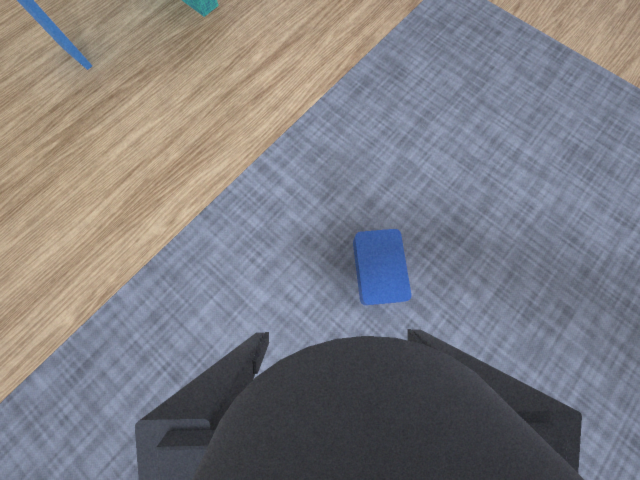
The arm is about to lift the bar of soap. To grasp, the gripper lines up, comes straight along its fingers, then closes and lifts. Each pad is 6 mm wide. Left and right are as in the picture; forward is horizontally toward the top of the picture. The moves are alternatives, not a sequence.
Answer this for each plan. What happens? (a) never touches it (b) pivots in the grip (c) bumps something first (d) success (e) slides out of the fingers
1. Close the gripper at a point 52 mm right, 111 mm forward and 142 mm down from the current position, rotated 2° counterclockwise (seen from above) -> a
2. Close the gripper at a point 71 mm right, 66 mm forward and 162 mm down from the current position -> c
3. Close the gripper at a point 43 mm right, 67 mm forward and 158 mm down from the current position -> c
